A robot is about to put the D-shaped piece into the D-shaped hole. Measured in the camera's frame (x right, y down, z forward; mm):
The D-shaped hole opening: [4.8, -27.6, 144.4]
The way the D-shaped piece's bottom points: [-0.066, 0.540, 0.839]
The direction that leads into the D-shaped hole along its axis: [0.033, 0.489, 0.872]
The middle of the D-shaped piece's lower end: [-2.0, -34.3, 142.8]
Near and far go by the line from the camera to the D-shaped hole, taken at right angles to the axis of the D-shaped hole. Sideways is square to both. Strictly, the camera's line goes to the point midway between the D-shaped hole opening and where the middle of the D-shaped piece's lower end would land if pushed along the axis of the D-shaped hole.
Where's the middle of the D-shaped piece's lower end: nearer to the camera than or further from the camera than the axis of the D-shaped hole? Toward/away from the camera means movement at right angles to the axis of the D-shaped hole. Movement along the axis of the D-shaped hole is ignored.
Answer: further

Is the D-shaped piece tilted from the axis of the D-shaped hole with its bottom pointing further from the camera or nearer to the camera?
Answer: nearer

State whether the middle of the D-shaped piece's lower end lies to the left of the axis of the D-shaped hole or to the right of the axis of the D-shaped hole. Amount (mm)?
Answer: 6.6 mm left

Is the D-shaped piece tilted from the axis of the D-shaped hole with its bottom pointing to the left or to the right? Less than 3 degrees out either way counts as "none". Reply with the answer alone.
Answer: left
